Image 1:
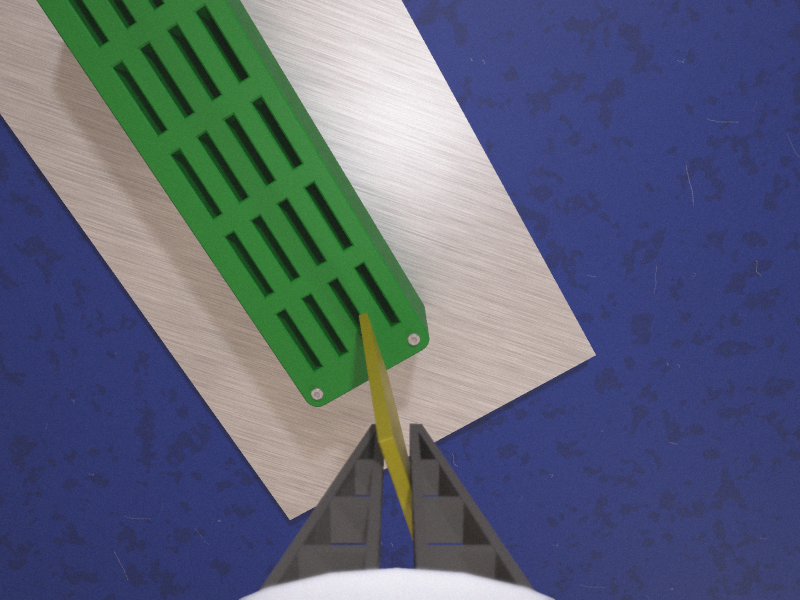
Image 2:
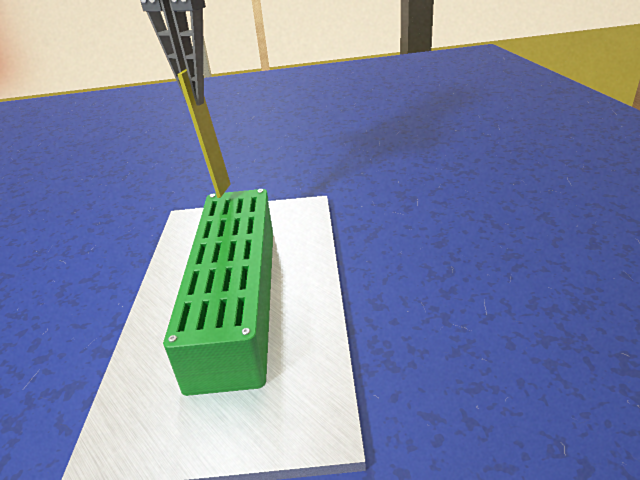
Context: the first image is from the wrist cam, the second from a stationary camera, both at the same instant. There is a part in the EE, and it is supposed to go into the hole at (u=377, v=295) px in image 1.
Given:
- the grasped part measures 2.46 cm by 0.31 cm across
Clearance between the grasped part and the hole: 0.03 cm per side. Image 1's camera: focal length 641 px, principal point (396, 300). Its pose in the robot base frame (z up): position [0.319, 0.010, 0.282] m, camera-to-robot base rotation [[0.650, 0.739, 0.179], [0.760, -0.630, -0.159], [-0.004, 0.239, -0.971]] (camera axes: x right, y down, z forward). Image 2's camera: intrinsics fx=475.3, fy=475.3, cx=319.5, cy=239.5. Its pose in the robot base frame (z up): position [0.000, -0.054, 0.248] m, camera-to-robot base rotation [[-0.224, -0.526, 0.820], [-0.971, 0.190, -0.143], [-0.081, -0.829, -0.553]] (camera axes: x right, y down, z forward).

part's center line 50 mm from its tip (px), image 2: (206, 134)

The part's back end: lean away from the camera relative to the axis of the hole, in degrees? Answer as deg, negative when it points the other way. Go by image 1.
-1
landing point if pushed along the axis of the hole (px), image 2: (226, 198)
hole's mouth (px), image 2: (213, 207)

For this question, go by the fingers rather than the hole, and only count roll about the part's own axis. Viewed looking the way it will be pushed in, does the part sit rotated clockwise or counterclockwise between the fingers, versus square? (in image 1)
counterclockwise

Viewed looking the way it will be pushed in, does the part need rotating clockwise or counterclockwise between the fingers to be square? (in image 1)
clockwise
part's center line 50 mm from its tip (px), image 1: (385, 399)

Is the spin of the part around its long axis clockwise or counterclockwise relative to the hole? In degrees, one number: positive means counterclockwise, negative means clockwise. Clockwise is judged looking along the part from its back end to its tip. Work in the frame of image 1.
-14
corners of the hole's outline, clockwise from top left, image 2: (212, 200), (217, 200), (213, 215), (208, 215)
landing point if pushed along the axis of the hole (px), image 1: (374, 339)

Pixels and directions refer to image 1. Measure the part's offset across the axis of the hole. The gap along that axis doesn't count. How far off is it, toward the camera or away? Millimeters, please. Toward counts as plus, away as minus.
-16.2 mm

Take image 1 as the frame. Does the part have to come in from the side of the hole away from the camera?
Yes
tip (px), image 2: (224, 191)
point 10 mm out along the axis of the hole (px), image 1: (376, 302)
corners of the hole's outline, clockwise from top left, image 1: (354, 268), (363, 263), (400, 322), (391, 327)
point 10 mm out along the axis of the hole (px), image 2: (210, 197)
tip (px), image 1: (373, 345)
